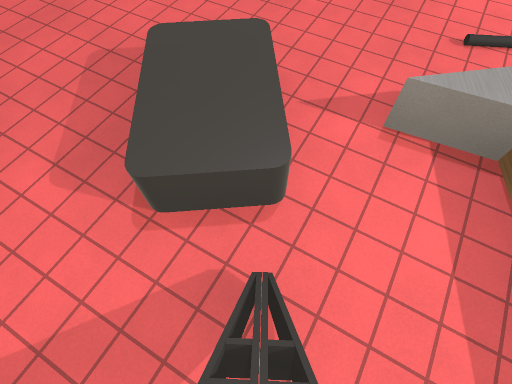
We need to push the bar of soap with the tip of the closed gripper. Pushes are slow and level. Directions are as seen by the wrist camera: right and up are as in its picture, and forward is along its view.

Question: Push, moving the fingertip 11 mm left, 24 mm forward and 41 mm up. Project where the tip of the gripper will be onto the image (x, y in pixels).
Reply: (233, 166)

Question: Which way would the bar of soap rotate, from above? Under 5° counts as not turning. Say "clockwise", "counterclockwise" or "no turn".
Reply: no turn
